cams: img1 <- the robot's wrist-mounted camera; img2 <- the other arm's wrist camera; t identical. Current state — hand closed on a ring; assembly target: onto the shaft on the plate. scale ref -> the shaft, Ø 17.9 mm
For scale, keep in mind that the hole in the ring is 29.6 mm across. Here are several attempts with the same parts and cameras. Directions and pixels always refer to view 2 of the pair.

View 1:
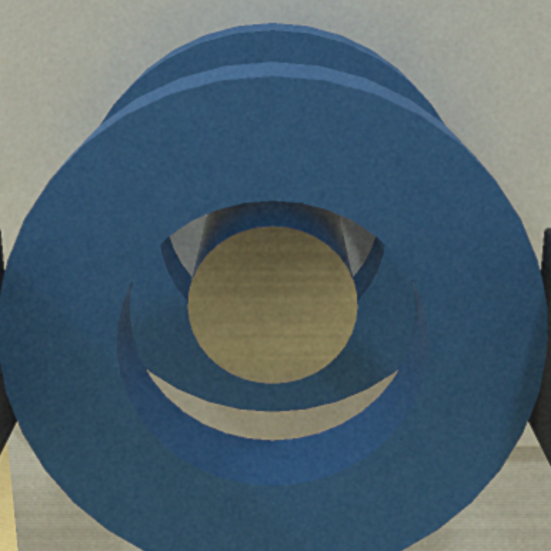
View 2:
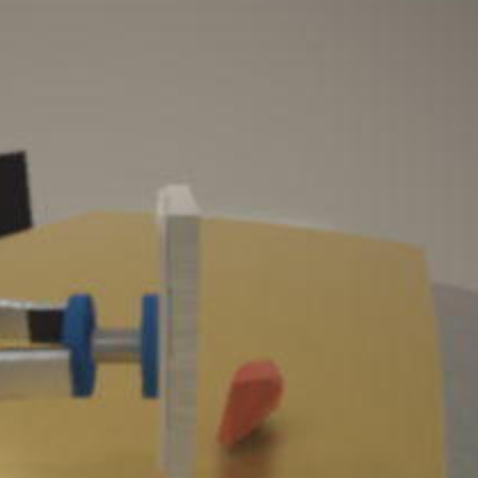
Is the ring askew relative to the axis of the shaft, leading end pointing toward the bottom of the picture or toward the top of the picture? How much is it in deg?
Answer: 0 degrees
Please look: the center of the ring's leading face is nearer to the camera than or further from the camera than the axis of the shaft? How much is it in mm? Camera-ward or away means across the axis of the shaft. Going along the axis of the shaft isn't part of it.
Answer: 0.0 mm
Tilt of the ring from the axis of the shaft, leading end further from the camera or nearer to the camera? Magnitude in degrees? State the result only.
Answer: 0 degrees

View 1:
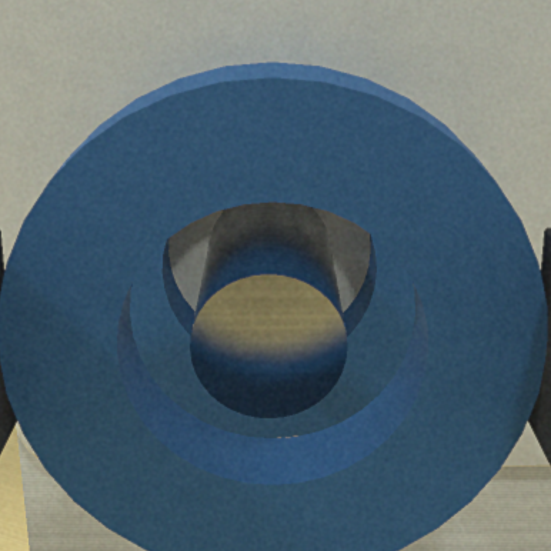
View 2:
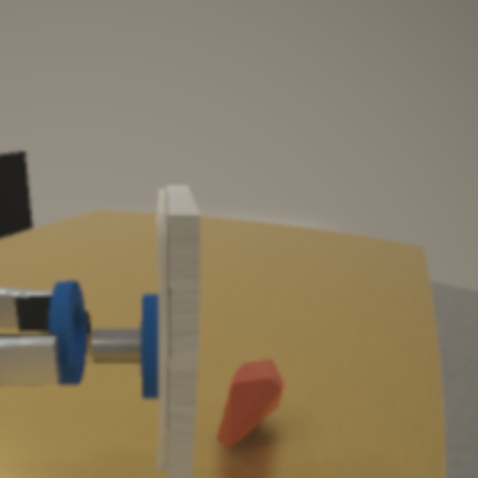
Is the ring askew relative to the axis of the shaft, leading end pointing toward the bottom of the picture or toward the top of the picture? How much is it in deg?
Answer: 1 degree up
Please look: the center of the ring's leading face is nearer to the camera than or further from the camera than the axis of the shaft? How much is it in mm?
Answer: 3.3 mm nearer
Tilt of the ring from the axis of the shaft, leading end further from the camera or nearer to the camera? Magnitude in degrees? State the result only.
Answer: 0 degrees

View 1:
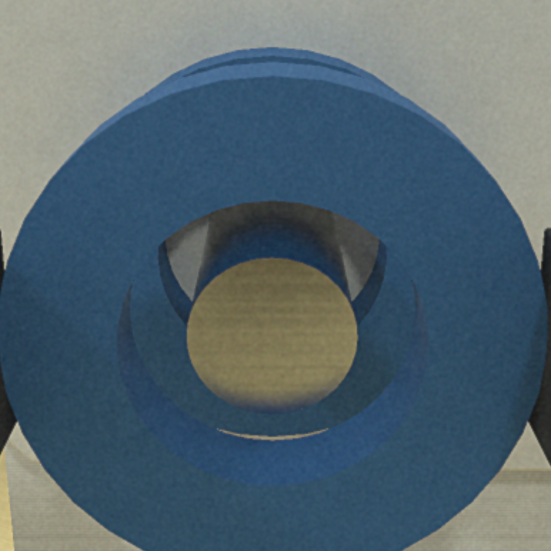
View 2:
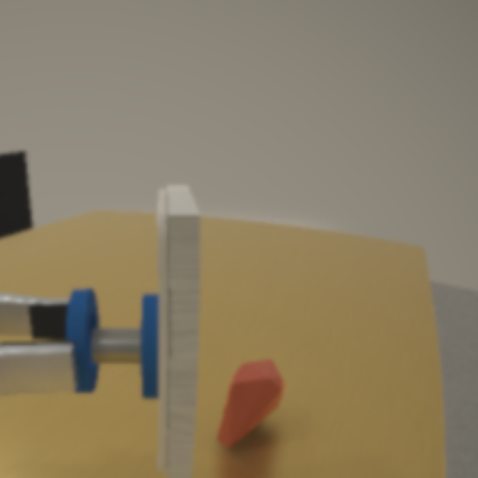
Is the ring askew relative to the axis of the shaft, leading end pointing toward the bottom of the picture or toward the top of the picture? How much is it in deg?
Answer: 0 degrees
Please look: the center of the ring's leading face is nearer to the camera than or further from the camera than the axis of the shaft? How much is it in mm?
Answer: 1.2 mm nearer
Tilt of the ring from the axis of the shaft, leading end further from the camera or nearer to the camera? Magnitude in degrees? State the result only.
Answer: 0 degrees

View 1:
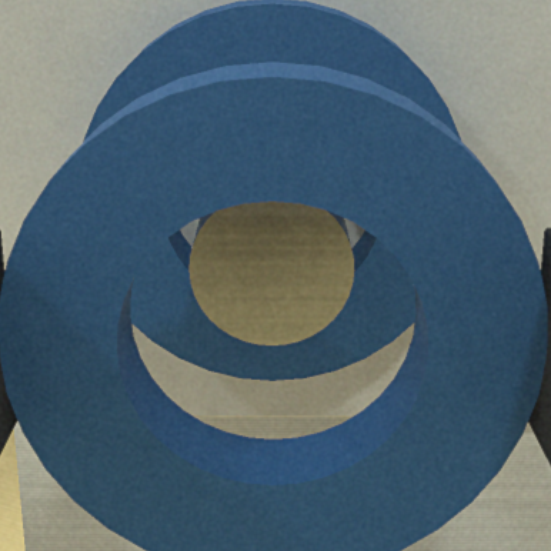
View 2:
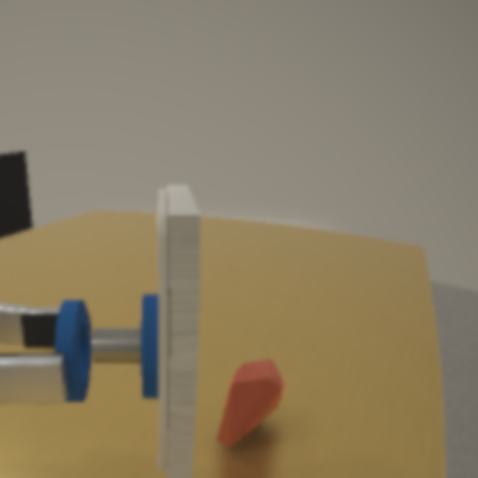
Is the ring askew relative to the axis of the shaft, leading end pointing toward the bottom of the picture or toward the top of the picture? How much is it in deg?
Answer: 0 degrees
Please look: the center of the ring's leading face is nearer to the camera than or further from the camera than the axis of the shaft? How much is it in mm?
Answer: 1.0 mm further
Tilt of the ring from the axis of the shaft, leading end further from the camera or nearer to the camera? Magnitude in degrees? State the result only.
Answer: 0 degrees

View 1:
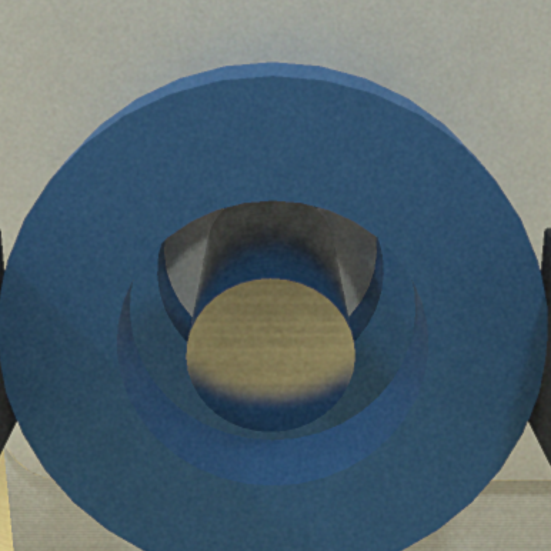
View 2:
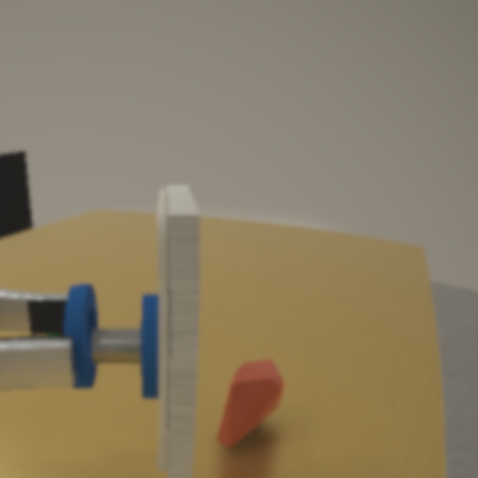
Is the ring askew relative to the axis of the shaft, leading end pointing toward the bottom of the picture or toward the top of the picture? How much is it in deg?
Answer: 0 degrees
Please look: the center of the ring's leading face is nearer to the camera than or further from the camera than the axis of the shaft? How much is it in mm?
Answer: 2.3 mm nearer
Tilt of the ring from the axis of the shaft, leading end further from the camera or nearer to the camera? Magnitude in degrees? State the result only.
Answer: 0 degrees

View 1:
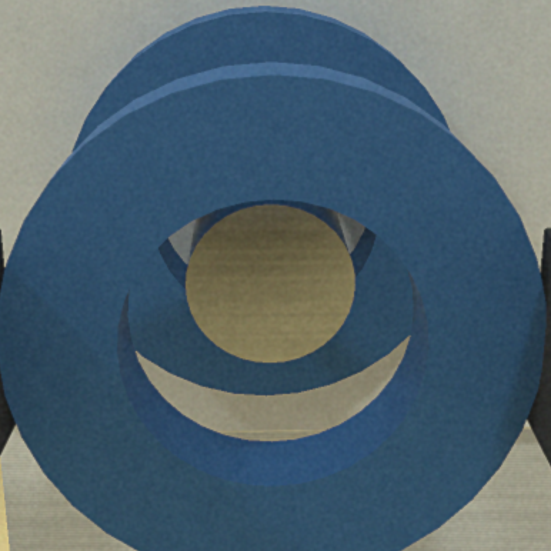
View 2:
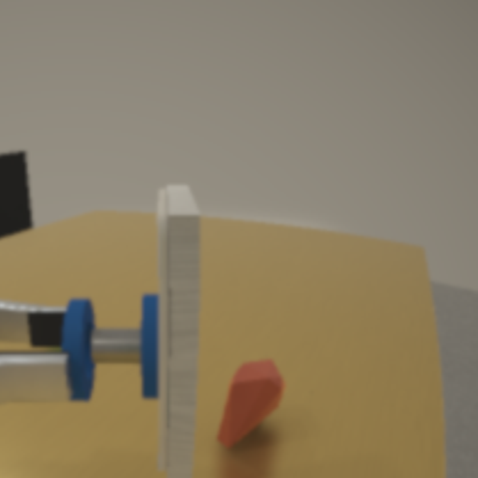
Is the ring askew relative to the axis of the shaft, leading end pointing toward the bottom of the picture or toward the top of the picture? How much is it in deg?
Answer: 1 degree down
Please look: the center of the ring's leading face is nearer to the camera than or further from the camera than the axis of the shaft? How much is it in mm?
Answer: 0.9 mm further
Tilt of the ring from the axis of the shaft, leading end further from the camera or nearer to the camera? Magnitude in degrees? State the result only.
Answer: 0 degrees
